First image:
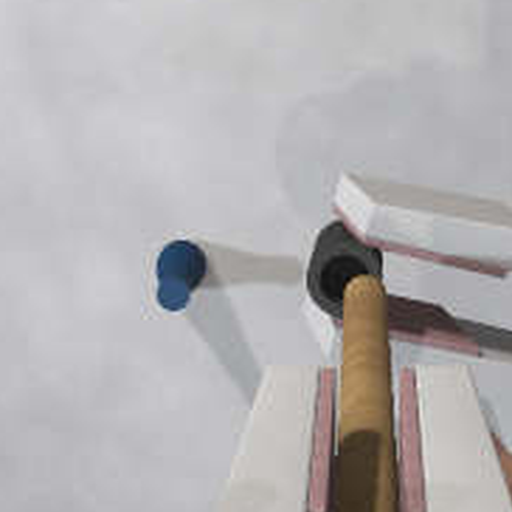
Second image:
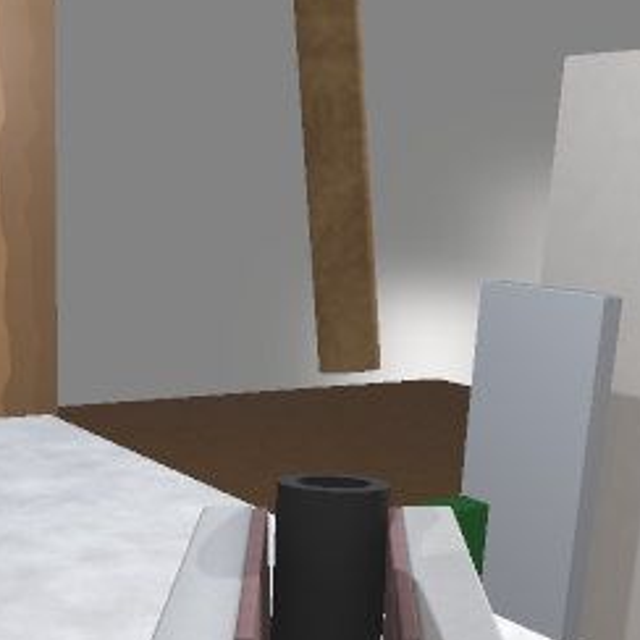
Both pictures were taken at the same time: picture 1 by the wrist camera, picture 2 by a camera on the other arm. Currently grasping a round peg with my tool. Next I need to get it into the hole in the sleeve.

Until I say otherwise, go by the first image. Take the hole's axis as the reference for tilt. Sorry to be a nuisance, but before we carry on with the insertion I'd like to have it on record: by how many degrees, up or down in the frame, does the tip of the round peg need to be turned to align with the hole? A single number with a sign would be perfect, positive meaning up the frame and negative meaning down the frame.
-7°
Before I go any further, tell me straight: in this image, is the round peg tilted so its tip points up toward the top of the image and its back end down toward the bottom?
Yes
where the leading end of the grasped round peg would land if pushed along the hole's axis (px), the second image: [344, 487]
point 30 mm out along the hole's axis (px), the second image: [348, 194]
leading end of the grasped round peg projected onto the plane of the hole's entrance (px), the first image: [366, 279]
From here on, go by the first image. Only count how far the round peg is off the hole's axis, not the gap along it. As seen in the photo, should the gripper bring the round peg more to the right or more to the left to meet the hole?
It should bring it more to the left.
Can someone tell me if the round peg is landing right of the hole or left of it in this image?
It's landing right of it.
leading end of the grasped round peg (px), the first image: [365, 295]
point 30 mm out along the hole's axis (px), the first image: [339, 323]
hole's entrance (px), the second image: [334, 482]
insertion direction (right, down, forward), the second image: [-0.05, 0.99, 0.16]
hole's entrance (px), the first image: [344, 280]
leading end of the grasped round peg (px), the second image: [350, 370]
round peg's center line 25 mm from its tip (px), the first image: [366, 359]
